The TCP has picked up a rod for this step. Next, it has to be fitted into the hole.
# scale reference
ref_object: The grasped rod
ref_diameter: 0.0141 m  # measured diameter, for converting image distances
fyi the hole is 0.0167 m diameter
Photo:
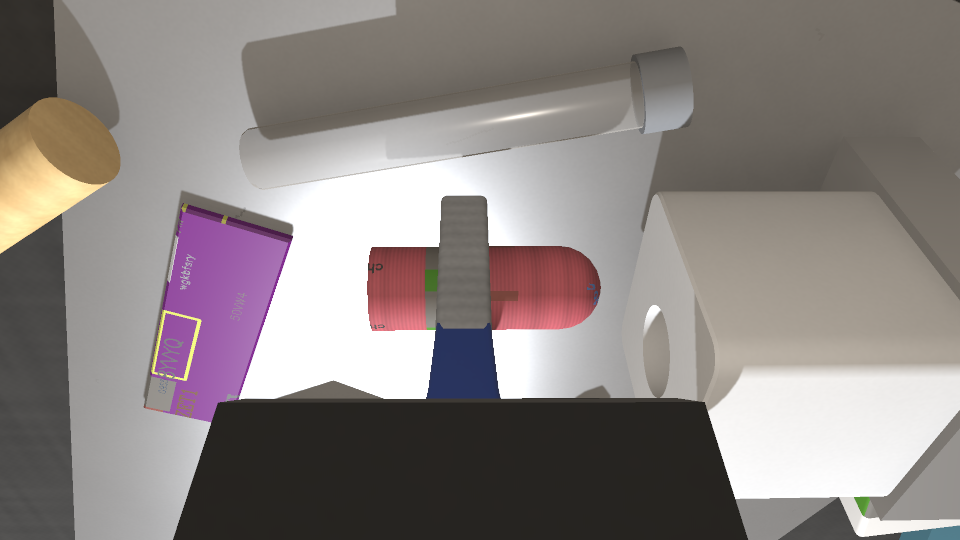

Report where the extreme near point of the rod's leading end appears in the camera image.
(600, 286)
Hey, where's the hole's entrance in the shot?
(655, 351)
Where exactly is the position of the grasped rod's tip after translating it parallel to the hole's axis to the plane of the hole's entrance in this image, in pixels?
(668, 286)
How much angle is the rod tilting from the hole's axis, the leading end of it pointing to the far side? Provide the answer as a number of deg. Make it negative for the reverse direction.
0
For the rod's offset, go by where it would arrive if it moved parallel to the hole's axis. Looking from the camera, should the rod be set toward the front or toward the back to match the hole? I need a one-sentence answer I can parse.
It should be set toward the back.
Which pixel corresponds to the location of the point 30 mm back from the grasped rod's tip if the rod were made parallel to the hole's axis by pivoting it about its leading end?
(421, 288)
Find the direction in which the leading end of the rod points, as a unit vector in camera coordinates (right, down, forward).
[1.00, -0.01, 0.03]
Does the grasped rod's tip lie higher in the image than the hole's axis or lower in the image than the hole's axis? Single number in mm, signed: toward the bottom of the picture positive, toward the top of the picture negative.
-11.2
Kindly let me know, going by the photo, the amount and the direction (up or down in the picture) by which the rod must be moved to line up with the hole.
Down, 11.2 mm
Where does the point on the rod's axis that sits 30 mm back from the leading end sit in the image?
(421, 288)
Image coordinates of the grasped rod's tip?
(599, 287)
